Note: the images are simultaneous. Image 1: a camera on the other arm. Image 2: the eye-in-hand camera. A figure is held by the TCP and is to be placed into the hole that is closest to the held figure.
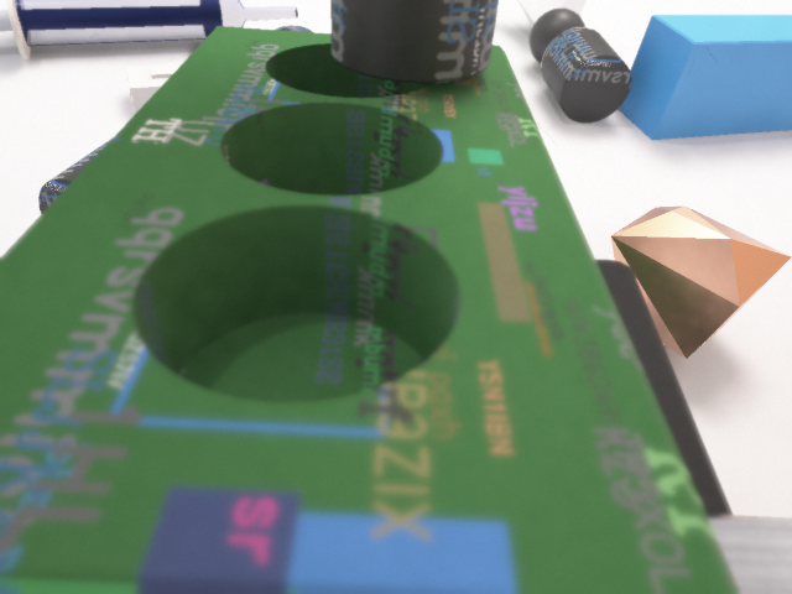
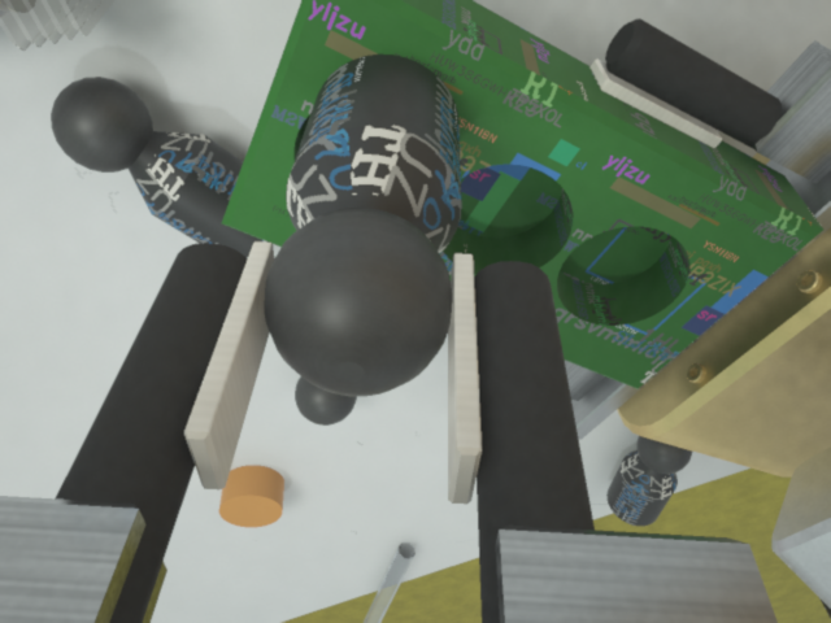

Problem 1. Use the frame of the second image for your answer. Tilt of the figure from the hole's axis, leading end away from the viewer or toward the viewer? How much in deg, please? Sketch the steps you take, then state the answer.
Leading end at (386, 126)
50 mm back along its center line: (356, 323)
If it were straight, that would be at (356, 323)
The difference has a component of 0.0 px toward the viewer
At about 5.98 px/mm, that's 0.0 / 5.98 = 0.0 mm
Its back end leans asin(0.0 / 50) = 0° that way
So: 0°
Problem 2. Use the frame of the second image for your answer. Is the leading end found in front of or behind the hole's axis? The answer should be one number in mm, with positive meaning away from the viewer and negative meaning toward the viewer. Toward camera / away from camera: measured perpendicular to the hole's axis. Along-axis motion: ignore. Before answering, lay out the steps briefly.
The second image: leading end at (386, 126), hole at (367, 163)
The first image: leading end at (410, 57), hole at (351, 67)
Let g be the gap along the axis, d the offset away from the second image's camera, and s the offset to the right in the second image
s ≈ 2.2 mm
In the second image it looks -7.0 mm out along the axis: 0.51 g + 0.86 d - 0.02 s = -7.0
In the first image it looks 2.0 mm out along the axis: 0.95 g - 0.06 d - 0.29 s = 2.0
Solving: g = 2.2 mm, d = -9.4 mm
So: -9.4
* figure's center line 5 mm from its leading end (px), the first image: (412, 25)
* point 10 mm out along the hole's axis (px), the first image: (352, 1)
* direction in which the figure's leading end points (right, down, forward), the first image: [-0.06, 0.79, 0.61]
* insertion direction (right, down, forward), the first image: [-0.06, 0.79, 0.61]
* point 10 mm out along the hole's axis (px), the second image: (362, 192)
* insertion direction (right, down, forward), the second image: [0.04, -0.68, 0.73]
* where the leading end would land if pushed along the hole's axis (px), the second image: (386, 120)
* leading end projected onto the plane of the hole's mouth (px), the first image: (409, 70)
